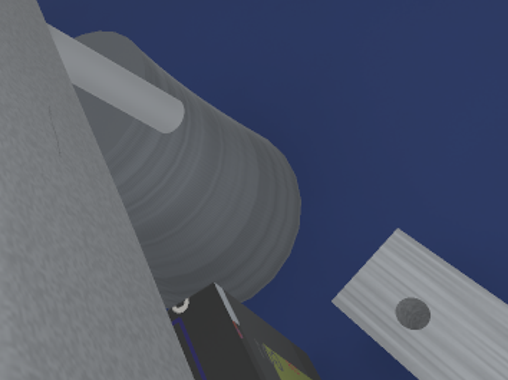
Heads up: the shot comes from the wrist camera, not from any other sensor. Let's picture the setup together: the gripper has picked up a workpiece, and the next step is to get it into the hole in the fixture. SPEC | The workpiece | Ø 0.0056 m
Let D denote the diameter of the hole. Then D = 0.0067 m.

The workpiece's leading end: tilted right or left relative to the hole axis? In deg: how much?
Right, 11 deg

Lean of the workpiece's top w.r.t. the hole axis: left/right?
Left

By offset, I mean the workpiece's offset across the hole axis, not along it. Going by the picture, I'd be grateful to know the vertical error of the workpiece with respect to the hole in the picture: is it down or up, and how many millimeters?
Down, 2 mm

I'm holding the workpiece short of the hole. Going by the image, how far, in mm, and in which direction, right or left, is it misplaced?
4 mm, left

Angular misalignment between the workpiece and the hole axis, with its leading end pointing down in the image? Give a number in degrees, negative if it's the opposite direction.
-1

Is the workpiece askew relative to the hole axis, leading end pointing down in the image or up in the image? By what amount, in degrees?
Up, 1 deg
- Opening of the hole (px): [412, 313]
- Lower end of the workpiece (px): [172, 117]
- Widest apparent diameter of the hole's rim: 36 px
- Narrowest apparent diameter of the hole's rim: 31 px
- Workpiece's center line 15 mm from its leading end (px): [100, 76]
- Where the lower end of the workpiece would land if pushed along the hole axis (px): [398, 328]
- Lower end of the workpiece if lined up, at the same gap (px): [192, 96]
